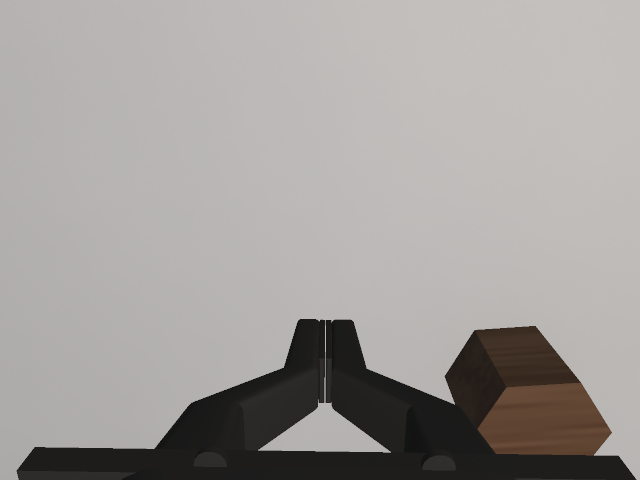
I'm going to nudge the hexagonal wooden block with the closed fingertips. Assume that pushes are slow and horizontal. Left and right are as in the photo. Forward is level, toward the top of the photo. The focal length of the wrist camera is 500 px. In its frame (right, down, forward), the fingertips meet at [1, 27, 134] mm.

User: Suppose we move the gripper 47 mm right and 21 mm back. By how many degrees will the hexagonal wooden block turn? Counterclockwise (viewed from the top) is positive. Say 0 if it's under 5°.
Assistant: 0

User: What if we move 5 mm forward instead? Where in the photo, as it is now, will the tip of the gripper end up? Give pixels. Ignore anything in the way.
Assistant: [325, 321]
